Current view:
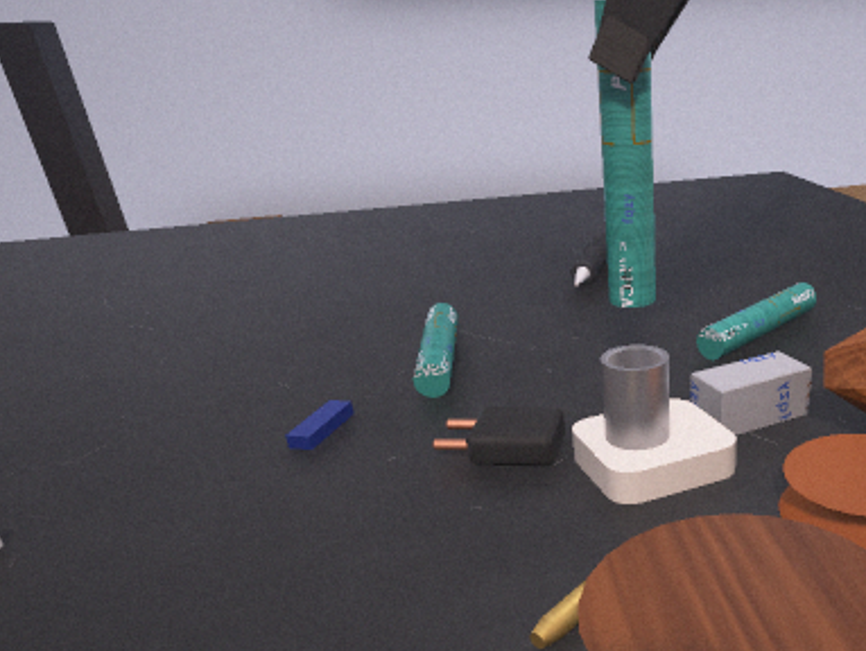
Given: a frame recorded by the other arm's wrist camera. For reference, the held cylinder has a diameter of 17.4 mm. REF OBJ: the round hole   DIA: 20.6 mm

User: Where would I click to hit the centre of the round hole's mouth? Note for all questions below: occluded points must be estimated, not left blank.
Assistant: [634, 357]
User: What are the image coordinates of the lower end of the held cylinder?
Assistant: [632, 299]
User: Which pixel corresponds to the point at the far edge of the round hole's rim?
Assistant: [634, 347]
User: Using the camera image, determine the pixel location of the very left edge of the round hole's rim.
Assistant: [607, 358]
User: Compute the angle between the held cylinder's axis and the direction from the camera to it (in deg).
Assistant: 72 degrees
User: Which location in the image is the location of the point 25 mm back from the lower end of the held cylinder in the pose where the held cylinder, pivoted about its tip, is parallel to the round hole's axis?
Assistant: [630, 231]
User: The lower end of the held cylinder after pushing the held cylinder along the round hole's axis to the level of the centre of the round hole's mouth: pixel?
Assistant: [634, 350]
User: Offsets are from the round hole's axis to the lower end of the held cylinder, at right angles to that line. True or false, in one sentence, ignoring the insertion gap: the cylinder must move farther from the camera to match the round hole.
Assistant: False, it must not move farther from the camera.
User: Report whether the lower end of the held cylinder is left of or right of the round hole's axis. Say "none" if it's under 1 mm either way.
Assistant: none
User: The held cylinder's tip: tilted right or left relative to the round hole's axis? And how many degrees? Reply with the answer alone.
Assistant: 0 degrees
